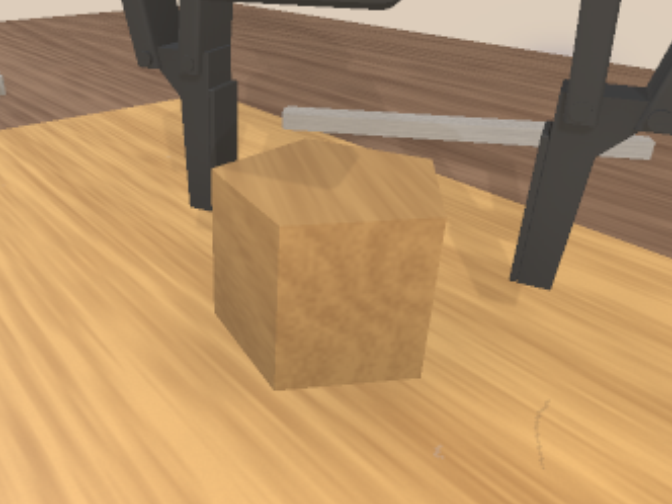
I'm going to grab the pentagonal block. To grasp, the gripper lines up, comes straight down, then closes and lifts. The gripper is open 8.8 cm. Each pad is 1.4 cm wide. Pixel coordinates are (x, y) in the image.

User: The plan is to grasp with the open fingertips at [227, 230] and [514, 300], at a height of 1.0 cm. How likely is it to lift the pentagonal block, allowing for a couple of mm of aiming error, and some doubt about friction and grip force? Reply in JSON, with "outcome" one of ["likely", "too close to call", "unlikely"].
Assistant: {"outcome": "likely"}
